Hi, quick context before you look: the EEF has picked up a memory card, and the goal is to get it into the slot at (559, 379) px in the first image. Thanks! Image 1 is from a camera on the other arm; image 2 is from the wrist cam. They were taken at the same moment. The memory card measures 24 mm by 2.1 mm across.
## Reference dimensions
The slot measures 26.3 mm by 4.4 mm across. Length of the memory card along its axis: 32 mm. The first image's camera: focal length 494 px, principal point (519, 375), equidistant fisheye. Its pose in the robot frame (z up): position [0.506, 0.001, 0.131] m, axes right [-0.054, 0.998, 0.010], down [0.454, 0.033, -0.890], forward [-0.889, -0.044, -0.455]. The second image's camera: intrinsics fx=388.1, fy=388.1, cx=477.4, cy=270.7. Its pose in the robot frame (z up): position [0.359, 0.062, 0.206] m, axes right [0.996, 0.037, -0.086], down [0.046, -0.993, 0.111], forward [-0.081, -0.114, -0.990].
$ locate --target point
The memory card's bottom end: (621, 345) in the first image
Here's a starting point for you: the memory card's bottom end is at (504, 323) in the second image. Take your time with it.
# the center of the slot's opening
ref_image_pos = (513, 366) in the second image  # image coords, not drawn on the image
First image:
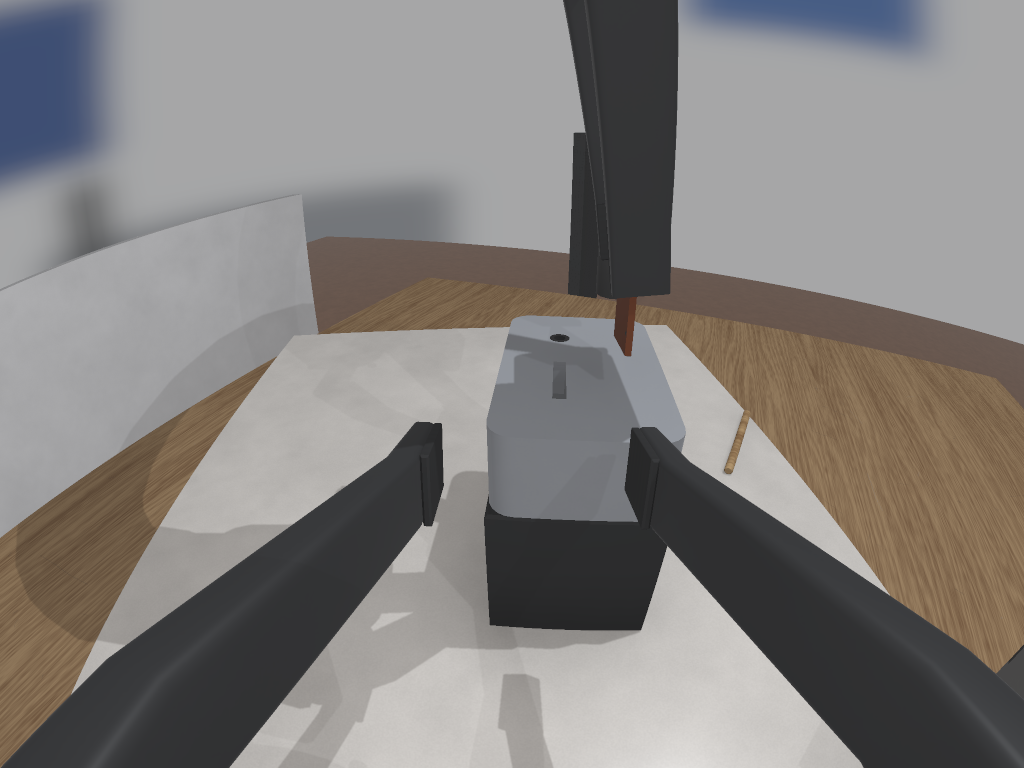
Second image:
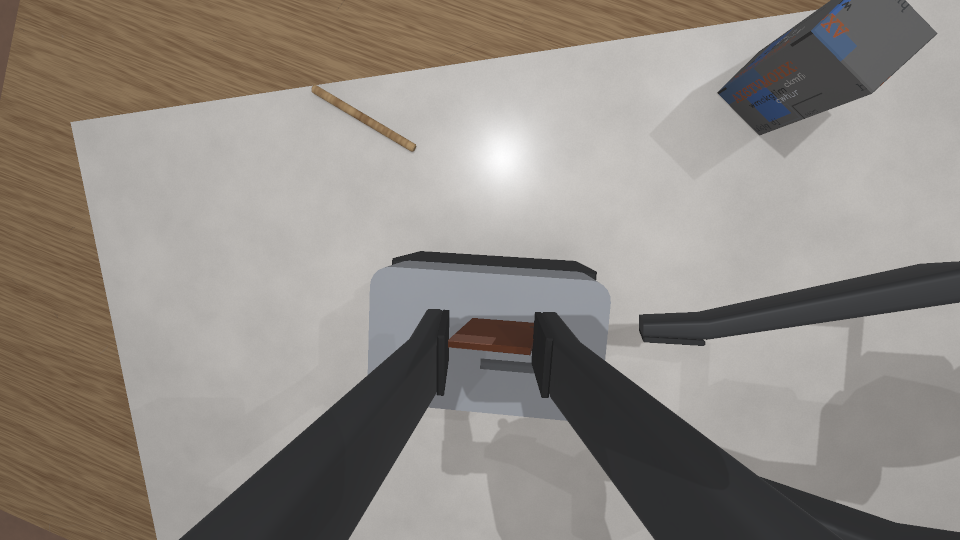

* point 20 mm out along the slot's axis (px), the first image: (562, 321)
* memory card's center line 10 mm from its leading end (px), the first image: (624, 315)
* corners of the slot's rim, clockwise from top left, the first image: (553, 361), (565, 362), (566, 399), (552, 398)
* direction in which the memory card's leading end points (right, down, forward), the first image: [-0.03, 0.94, 0.34]
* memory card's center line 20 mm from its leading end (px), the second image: (495, 337)
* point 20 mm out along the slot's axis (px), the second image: (513, 387)
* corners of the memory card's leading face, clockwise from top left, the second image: (472, 317), (538, 322), (537, 328), (472, 323)
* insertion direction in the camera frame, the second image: [0.09, -0.11, 0.99]
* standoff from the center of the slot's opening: 10.9 mm
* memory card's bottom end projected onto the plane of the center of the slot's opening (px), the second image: (505, 316)
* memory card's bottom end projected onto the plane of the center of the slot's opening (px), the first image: (618, 375)
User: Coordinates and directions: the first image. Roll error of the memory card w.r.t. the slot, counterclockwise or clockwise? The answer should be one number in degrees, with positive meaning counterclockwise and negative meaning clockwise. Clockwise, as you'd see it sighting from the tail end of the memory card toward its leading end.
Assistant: 2
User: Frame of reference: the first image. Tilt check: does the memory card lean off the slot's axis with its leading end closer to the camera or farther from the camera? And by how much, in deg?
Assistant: 8 deg closer
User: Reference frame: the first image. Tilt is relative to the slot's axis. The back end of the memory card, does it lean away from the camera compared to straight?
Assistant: Yes
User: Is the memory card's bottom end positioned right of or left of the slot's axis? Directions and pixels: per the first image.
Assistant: right
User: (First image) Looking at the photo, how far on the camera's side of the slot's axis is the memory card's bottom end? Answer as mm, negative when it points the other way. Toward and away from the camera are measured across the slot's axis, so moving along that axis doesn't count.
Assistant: -6.3
